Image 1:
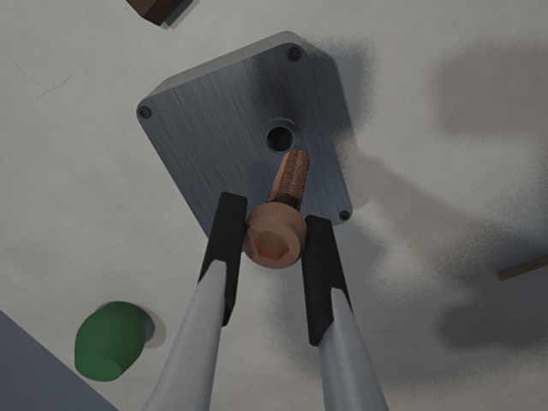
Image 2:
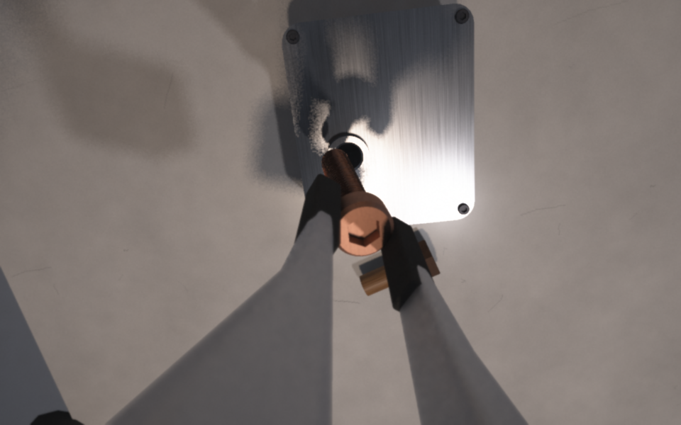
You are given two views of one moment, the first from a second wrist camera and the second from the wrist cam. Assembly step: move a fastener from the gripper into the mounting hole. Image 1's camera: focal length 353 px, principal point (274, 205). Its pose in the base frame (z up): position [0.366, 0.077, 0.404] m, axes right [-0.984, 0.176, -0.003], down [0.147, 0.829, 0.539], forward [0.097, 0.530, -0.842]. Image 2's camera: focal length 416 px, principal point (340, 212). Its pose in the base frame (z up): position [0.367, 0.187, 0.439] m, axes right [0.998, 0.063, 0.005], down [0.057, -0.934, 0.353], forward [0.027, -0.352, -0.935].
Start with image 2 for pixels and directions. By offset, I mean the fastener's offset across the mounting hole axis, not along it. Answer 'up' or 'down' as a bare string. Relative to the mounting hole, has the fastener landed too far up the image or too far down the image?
up
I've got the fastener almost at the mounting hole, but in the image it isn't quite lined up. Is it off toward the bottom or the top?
top
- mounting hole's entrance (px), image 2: (348, 157)
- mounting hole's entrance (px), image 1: (280, 140)
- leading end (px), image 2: (334, 161)
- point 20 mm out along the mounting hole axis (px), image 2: (349, 167)
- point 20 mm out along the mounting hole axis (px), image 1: (280, 157)
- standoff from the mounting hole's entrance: 20.7 mm
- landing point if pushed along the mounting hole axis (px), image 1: (294, 143)
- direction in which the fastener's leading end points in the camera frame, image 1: [0.17, -0.48, 0.86]
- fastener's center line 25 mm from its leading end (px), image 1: (288, 186)
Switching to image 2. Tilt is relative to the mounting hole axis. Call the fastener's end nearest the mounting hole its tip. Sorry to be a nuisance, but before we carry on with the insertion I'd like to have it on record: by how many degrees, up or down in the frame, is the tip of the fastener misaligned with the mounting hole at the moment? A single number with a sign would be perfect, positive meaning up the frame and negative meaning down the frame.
+5°
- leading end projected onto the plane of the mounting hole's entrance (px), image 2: (335, 151)
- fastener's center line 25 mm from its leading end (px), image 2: (343, 183)
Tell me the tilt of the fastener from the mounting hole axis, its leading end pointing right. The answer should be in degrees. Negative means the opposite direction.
-8
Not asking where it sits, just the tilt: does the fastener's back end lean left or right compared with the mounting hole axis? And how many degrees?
8° right
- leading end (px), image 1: (296, 161)
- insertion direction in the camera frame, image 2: [0.00, -0.35, 0.94]
